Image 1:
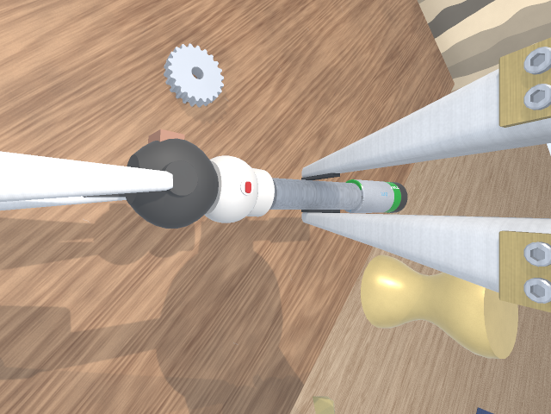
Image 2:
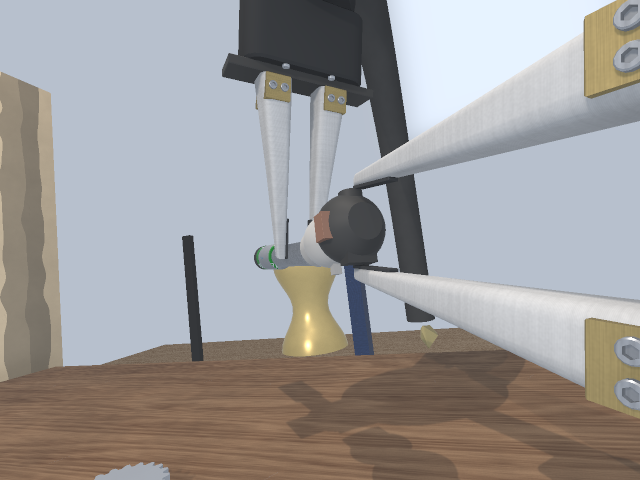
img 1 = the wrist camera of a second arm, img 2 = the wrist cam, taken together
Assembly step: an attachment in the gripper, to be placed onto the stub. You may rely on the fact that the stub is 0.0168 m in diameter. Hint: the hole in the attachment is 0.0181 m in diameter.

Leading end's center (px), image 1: [259, 193]
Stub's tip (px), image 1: [268, 193]
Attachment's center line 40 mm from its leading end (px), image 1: [184, 184]
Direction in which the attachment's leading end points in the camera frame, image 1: [0.75, 0.06, 0.66]
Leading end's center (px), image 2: [317, 248]
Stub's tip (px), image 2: [313, 252]
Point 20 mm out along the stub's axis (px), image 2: [327, 251]
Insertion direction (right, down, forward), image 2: [-0.43, 0.08, 0.90]
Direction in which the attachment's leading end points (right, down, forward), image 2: [-0.38, 0.24, 0.89]
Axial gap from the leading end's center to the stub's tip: 7 mm
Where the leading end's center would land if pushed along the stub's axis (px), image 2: [313, 248]
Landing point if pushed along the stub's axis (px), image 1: [271, 193]

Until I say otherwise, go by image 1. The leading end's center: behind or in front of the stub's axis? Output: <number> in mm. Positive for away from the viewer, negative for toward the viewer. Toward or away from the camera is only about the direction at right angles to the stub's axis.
-3

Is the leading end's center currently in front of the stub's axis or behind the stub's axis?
In front

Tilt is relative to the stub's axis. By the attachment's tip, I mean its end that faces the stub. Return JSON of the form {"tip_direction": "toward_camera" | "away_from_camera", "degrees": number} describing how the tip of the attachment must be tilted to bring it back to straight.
{"tip_direction": "toward_camera", "degrees": 9}

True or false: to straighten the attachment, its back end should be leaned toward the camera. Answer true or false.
false

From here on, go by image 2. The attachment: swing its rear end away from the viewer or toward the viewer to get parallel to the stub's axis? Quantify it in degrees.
Away, 2°
